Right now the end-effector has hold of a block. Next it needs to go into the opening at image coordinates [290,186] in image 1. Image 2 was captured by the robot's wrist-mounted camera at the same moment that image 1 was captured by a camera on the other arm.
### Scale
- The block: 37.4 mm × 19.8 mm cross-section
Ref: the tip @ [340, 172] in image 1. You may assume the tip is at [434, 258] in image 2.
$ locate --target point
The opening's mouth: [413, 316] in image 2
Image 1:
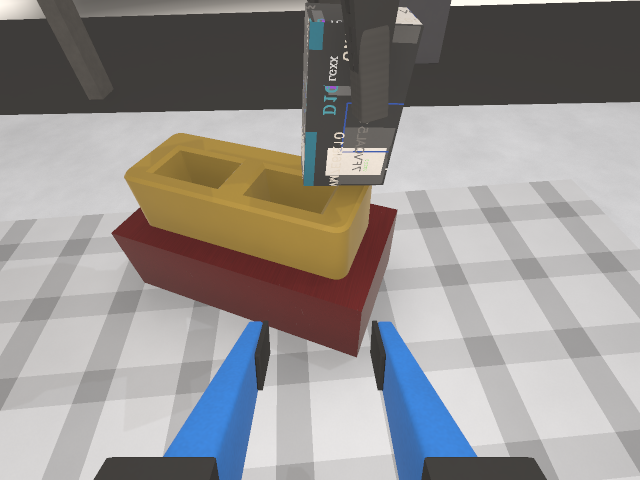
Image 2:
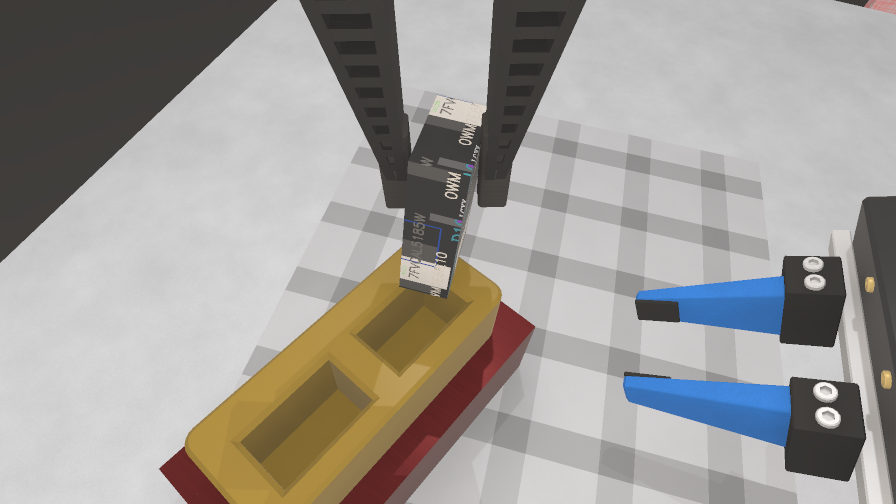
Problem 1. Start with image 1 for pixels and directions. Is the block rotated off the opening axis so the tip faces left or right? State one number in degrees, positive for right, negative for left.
-5
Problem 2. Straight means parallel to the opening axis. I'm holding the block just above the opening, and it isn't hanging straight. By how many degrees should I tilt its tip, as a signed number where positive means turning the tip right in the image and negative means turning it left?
5°
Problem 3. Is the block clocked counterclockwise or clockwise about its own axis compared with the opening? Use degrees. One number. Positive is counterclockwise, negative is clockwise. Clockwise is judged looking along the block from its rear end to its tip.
27
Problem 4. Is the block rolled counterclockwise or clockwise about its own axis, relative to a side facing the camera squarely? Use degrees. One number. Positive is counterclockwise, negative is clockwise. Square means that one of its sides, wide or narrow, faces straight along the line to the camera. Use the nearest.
13
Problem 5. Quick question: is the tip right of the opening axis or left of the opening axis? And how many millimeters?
25.0 mm right
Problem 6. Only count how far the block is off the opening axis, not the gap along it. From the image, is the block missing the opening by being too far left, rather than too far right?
No
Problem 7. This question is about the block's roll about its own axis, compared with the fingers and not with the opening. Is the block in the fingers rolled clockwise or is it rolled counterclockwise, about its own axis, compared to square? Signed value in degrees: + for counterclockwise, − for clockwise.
-14
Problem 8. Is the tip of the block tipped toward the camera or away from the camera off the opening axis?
Away
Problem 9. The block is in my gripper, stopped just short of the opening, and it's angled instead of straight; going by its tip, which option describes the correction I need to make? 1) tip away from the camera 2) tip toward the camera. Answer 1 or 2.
2
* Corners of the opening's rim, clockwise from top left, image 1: [264, 165], [337, 180], [320, 210], [241, 191]
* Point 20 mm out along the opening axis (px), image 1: [286, 151]
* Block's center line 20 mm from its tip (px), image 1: [345, 135]
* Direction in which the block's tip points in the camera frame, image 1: [-0.07, 0.67, 0.74]
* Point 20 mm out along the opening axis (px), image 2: [413, 290]
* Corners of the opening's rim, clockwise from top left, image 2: [355, 332], [425, 268], [467, 300], [399, 370]
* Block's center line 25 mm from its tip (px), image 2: [440, 218]
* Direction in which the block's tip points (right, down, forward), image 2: [-0.11, 0.63, 0.77]
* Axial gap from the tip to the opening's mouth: 7.2 mm
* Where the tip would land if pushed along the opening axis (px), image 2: [433, 267]
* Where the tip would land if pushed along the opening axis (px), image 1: [340, 184]
